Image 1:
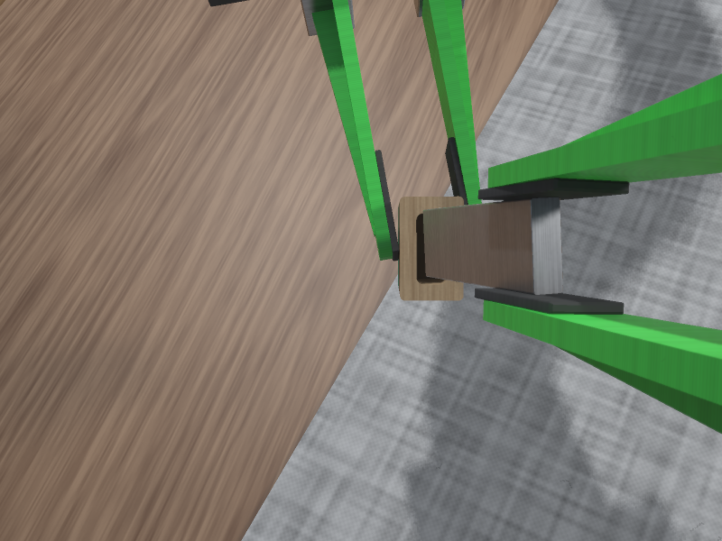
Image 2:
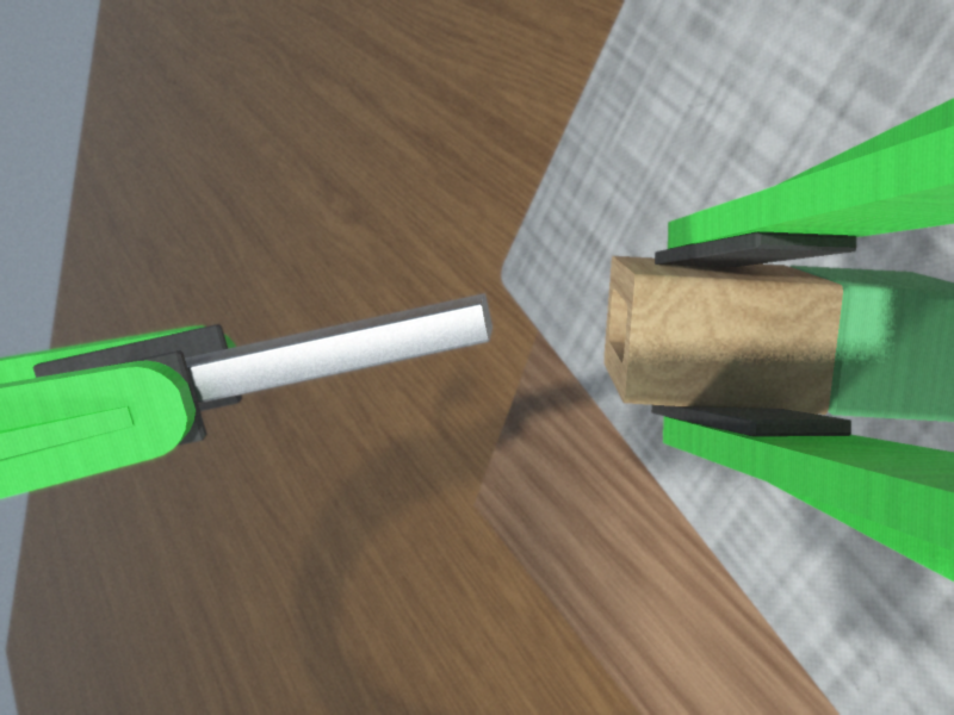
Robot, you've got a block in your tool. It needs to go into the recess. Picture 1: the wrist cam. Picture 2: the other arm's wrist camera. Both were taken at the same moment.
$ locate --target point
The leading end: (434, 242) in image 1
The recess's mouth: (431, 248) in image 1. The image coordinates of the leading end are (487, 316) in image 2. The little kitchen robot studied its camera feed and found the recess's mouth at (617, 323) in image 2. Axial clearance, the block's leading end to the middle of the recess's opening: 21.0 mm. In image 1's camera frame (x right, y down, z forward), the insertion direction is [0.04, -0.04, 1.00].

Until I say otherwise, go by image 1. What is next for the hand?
Tilt the block's rear end 15 deg to the left, pivoting on its leading end. Twist it 3 deg clockwise, as seen from its rear end. Move the block 2.0 mm toward the bottom of the picture. Then guide it straight in.
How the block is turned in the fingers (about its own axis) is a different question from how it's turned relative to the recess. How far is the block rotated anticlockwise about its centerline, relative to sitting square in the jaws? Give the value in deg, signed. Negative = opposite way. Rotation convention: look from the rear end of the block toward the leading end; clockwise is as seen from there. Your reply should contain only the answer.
5
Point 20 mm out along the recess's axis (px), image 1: (435, 249)
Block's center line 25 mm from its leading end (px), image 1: (468, 243)
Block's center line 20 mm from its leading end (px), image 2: (366, 342)
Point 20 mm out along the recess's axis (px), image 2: (493, 316)
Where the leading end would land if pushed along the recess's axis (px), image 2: (619, 323)
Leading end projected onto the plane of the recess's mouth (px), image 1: (430, 242)
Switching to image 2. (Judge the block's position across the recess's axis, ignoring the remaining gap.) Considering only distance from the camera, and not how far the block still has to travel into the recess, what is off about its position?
It is too close to the camera
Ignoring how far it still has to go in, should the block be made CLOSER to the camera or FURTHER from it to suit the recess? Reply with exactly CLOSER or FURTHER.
FURTHER
